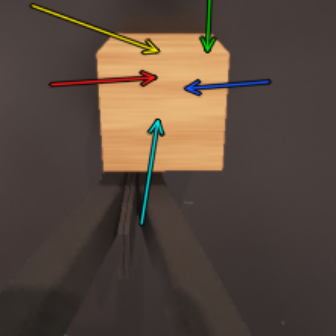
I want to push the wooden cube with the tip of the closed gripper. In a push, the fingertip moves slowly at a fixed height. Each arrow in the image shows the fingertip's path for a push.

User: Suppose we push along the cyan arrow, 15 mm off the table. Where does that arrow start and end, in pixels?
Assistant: From [141, 224] to [157, 120]

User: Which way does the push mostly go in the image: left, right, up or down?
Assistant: up

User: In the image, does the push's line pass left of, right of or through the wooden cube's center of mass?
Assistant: Through it

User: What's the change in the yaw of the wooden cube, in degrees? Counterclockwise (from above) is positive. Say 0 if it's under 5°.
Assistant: 0
